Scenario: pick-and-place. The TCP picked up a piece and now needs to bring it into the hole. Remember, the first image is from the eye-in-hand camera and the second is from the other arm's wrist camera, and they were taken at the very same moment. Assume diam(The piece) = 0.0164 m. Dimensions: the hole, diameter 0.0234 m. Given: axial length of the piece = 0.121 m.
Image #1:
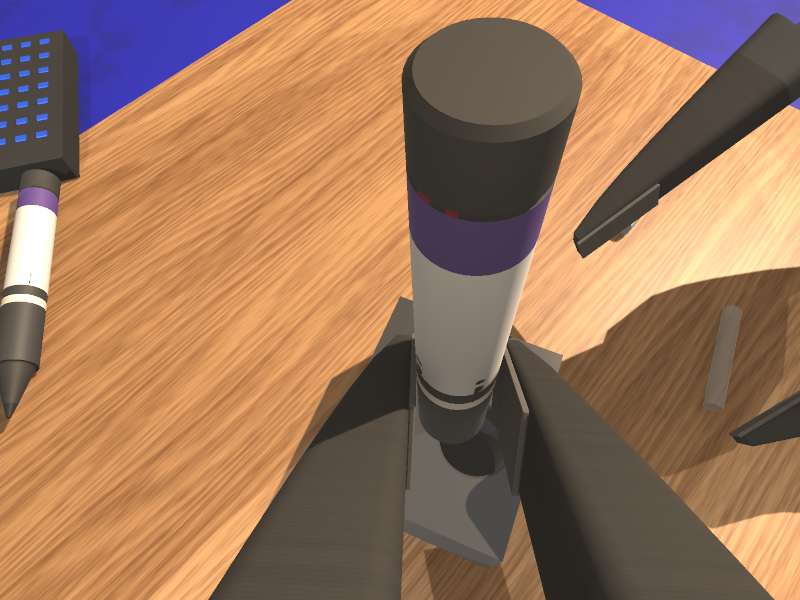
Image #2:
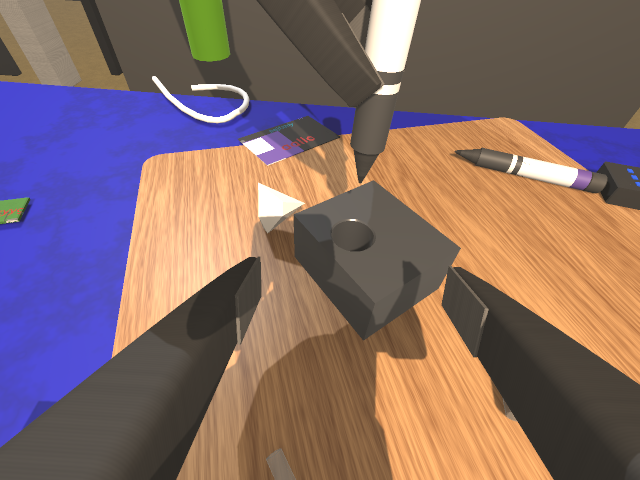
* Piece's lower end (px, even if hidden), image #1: (448, 434)
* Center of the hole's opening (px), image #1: (475, 438)
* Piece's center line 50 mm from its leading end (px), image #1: (456, 366)
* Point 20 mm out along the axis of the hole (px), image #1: (483, 421)
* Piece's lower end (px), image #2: (360, 182)
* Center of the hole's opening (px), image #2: (353, 234)
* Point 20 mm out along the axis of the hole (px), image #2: (357, 207)
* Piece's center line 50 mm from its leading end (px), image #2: (380, 79)
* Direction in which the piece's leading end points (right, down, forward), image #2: [-0.08, 0.70, 0.71]
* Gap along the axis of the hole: 26 mm
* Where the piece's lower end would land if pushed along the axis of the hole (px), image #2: (354, 219)
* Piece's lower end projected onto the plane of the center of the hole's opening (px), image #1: (442, 455)
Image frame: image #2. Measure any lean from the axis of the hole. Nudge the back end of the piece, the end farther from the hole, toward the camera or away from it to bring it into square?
Toward the camera
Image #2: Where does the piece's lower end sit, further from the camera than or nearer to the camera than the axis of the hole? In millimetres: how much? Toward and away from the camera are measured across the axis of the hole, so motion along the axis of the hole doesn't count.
Further, 12 mm
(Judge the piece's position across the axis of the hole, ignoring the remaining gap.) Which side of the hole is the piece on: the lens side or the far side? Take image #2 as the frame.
the far side
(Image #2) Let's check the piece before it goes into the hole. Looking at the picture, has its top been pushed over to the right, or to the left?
Right
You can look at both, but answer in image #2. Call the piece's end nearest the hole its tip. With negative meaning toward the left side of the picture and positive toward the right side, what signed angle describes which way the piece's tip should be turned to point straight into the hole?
+2°
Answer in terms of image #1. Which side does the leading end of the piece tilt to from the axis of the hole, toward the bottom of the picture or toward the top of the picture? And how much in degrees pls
Down, 1°
